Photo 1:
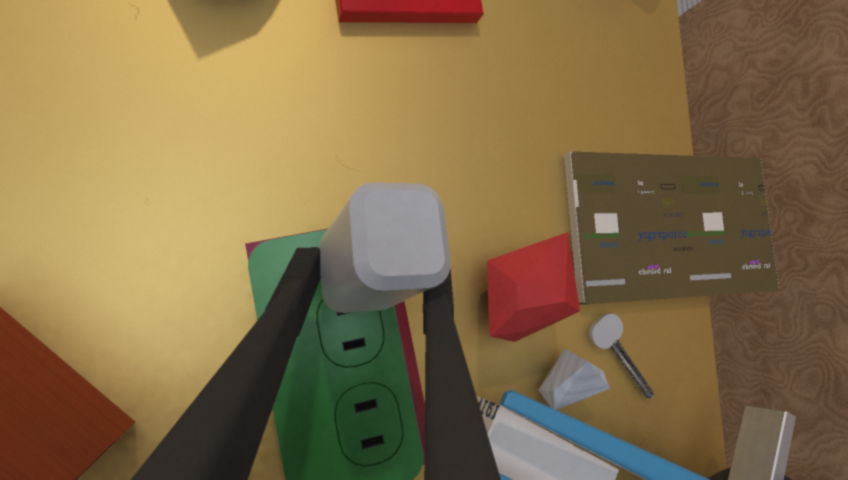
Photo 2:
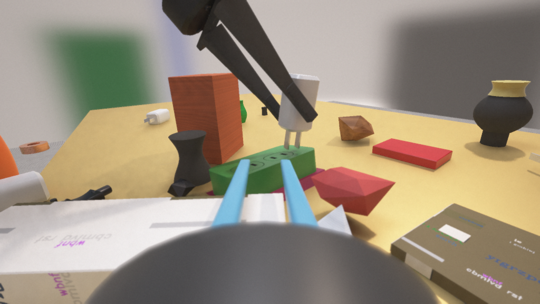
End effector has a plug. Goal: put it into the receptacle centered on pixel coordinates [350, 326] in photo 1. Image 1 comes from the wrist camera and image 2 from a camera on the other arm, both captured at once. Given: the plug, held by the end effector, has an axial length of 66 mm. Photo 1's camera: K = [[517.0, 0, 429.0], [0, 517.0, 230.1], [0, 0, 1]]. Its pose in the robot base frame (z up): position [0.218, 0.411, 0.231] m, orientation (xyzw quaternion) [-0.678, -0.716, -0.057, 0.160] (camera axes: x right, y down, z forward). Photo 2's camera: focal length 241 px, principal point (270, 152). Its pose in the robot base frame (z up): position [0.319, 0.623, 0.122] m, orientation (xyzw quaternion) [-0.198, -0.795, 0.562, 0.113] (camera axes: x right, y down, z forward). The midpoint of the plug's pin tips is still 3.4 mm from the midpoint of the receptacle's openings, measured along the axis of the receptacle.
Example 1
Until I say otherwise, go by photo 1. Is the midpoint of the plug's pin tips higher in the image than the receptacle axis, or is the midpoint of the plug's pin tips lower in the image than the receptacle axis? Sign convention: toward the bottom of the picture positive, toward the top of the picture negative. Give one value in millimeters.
-16.1

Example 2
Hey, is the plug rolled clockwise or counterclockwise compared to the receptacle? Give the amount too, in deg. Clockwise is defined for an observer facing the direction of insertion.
Clockwise, 8 degrees

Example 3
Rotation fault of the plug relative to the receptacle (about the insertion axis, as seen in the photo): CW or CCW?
CW

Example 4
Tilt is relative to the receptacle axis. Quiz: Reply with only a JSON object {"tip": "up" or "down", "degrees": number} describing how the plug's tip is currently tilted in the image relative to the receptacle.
{"tip": "down", "degrees": 9}

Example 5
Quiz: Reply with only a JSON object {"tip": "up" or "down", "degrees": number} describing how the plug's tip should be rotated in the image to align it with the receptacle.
{"tip": "up", "degrees": 9}

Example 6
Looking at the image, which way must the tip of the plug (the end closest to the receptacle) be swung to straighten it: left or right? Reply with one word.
right

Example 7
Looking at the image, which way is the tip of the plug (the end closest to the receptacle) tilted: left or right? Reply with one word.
left

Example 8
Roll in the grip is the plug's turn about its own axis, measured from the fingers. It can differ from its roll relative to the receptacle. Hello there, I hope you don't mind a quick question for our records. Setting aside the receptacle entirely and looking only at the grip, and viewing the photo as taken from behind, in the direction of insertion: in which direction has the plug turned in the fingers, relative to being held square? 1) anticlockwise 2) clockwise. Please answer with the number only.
1
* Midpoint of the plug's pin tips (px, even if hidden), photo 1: (344, 281)
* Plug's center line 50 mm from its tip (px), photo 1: (385, 247)
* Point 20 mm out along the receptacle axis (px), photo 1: (352, 331)
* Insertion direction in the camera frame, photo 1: [-0.17, 0.11, 0.98]
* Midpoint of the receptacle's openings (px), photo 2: (278, 155)
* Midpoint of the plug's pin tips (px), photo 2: (291, 148)
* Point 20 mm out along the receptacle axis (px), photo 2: (275, 134)
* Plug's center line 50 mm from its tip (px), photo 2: (299, 94)
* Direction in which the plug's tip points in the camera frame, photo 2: [-0.11, 0.94, 0.33]
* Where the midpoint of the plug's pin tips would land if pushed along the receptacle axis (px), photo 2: (291, 151)
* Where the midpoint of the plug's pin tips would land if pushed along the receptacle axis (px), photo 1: (344, 281)
